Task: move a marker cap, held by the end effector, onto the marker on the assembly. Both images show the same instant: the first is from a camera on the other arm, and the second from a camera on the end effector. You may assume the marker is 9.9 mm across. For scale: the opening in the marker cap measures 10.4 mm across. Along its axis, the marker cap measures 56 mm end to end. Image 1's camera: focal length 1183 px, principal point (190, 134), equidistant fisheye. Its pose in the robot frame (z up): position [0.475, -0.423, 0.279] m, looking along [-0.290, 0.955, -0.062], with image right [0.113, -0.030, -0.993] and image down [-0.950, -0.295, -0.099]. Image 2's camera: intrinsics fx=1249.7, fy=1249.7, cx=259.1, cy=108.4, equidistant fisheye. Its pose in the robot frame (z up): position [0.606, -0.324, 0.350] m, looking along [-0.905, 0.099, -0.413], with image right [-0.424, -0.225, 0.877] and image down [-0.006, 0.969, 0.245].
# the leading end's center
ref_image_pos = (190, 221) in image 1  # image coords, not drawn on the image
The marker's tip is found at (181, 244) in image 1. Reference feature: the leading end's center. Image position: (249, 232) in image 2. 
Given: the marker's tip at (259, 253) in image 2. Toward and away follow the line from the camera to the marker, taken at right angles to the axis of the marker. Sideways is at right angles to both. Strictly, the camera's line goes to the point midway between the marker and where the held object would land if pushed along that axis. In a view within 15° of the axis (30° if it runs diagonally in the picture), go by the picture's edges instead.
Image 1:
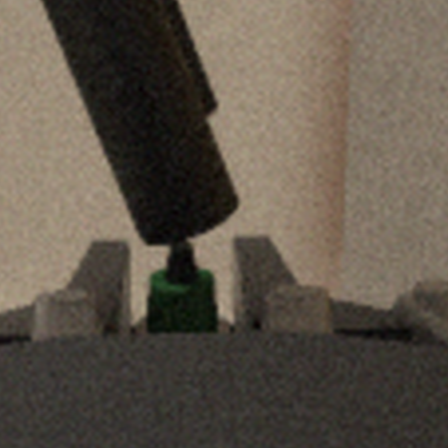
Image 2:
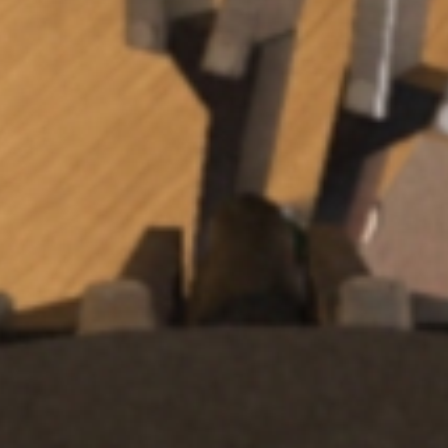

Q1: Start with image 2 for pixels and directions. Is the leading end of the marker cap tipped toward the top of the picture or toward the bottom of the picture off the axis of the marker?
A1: up

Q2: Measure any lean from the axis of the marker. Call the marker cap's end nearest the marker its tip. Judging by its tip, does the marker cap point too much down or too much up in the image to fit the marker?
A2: up

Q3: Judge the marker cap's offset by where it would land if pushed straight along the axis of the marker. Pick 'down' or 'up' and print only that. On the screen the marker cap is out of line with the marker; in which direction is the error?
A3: up

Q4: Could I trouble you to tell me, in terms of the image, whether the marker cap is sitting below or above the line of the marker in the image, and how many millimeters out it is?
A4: Above, 4 mm
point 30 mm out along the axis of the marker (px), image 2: (196, 281)
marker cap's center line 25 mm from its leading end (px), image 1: (117, 40)

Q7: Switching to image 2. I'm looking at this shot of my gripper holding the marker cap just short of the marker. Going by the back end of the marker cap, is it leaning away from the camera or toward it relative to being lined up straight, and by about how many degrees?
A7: Toward the camera, 15°

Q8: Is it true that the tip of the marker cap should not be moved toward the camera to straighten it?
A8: No
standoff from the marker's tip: 5 mm
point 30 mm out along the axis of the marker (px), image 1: (176, 20)
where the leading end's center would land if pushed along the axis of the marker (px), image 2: (258, 229)
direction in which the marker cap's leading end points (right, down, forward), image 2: [-0.02, -0.15, 0.99]
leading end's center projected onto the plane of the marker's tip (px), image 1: (191, 256)
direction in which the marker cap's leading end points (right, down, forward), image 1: [0.36, 0.90, 0.25]
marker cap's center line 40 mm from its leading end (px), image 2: (251, 305)

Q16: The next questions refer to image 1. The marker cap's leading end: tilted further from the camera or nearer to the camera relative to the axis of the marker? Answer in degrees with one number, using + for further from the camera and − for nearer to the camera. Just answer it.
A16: -2
